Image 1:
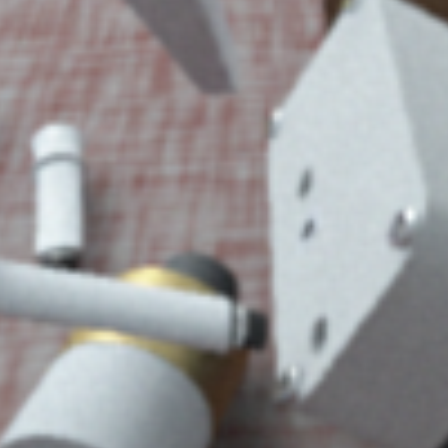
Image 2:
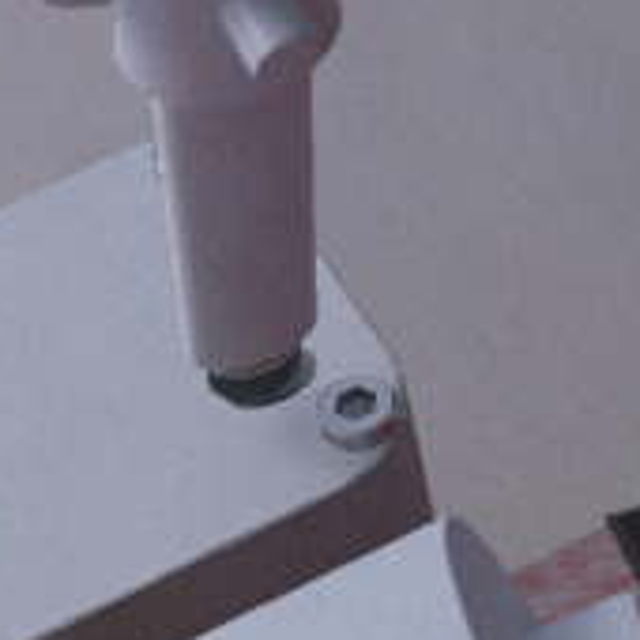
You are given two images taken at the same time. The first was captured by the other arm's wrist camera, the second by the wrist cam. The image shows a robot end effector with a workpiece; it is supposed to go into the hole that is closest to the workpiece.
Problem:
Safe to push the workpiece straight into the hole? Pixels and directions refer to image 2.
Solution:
Not yet. Swing the workpiece's back end 6° left and 12° to the far side, pivoting on its tip. Turn it 2° counterclockwise, as seen from its back end. Shift the workpiece 1.2 mm right and 5.2 mm to the far side. Then slide it straight in.
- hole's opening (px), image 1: (318, 336)
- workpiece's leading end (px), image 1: (264, 331)
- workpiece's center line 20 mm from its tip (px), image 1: (147, 312)
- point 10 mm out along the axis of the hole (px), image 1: (266, 315)
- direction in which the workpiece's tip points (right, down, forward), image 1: [0.93, 0.20, 0.32]
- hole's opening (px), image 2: (271, 375)
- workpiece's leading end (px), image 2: (254, 370)
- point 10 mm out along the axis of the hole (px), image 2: (250, 302)
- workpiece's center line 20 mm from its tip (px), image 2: (245, 245)
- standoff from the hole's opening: 7.6 mm
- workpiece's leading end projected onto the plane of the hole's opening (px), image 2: (271, 424)
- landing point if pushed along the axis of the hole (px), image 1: (303, 347)

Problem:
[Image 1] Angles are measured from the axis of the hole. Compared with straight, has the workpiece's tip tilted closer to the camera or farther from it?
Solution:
Closer to the camera.

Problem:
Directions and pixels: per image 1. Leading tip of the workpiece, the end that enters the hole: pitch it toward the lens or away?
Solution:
Away
